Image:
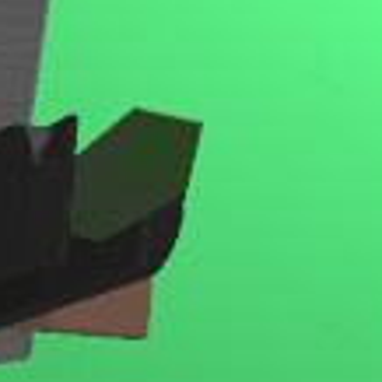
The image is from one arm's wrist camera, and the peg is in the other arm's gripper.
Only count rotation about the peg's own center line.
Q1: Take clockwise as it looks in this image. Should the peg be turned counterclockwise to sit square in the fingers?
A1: Yes
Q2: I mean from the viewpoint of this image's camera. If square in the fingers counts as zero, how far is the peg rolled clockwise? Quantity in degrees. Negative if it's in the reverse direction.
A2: 8.9
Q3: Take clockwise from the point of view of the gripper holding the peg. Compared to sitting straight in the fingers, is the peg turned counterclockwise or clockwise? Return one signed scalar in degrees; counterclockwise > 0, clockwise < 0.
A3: 8.9
